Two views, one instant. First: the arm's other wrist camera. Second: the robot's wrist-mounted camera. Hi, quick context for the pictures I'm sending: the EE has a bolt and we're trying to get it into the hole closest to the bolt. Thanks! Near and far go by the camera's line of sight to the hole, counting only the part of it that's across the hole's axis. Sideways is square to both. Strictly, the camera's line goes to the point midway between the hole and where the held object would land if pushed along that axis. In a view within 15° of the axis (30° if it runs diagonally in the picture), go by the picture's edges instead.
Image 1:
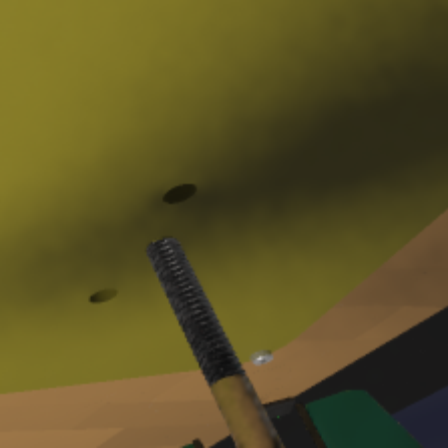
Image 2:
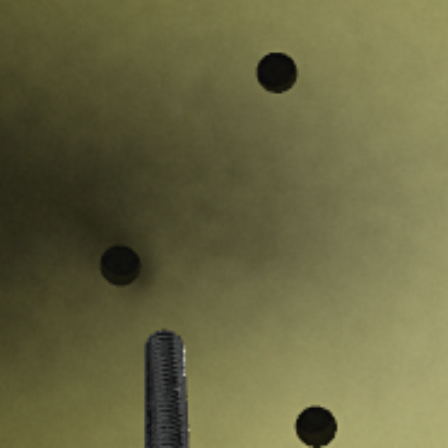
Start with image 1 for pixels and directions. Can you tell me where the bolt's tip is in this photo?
[161, 246]
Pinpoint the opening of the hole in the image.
[179, 193]
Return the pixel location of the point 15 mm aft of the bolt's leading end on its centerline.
[211, 348]
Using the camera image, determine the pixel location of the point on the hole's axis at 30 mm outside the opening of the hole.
[294, 400]
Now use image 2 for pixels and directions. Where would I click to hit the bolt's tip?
[164, 346]
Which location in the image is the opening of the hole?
[120, 265]
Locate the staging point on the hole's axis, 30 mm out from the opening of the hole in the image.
[110, 401]
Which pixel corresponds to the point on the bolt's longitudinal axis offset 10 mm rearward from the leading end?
[166, 405]
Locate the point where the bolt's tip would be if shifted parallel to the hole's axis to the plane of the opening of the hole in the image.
[163, 310]
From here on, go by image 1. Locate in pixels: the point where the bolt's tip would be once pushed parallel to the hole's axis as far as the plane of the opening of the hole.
[135, 193]
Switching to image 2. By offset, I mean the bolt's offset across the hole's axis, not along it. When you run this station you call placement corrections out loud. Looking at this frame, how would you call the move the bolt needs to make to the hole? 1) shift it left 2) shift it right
1
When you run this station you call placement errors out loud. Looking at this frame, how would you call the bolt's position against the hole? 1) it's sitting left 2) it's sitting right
2
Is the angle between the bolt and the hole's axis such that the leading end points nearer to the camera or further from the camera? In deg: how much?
7 deg nearer
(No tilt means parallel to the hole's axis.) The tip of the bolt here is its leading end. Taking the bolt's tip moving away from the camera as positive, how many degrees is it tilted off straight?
-7°
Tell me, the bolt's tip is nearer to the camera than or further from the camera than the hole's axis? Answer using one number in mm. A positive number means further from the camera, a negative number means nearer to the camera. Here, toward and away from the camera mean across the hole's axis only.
5.7
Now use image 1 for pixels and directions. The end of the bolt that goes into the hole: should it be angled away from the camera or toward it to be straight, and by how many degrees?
Toward the camera, 7°
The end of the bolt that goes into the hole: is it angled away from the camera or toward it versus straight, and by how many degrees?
Away from the camera, 7°
